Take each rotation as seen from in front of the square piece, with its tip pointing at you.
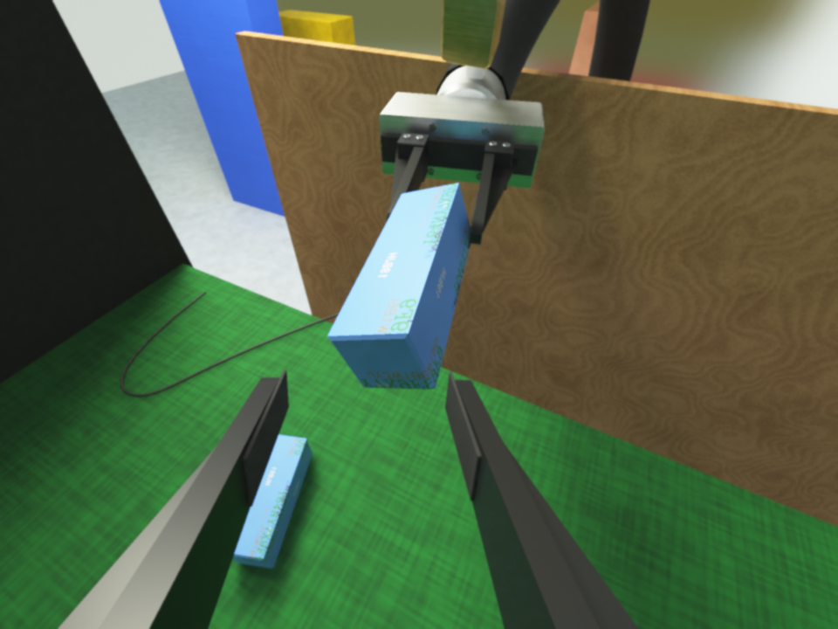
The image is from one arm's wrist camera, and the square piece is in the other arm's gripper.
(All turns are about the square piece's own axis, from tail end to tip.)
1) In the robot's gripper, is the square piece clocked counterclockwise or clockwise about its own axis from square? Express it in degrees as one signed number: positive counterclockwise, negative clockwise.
19
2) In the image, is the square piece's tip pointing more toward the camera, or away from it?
Toward
